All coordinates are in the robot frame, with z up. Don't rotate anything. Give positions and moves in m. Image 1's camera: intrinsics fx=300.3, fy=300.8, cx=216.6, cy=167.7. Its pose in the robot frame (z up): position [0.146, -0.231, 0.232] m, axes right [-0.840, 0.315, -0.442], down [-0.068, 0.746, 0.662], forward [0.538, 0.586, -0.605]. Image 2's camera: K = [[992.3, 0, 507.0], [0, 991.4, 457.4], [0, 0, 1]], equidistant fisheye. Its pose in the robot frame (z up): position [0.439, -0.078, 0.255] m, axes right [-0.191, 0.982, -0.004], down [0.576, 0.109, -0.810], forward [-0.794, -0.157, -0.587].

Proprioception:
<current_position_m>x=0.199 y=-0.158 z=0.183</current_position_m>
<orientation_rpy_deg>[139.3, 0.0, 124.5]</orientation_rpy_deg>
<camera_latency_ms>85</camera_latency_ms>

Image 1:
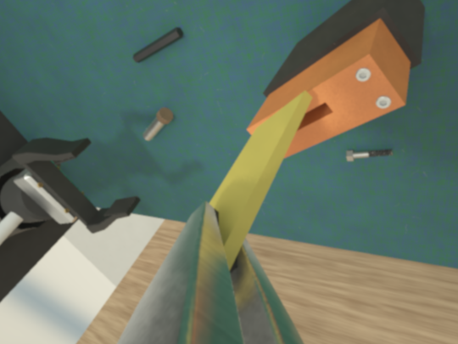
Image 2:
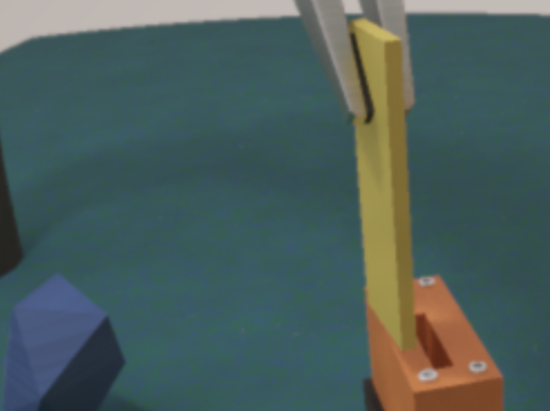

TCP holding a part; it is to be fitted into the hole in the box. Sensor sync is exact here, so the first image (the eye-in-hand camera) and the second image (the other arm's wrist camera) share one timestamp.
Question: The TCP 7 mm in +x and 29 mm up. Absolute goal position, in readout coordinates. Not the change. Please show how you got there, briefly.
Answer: Now at x=0.199 y=-0.158 z=0.183
Move by x=0.007 y=0.000 z=0.029
x: 0.199 + 0.007 = 0.206
y: -0.158 + 0.000 = -0.158
z: 0.183 + 0.029 = 0.212
=> x=0.206 y=-0.158 z=0.212
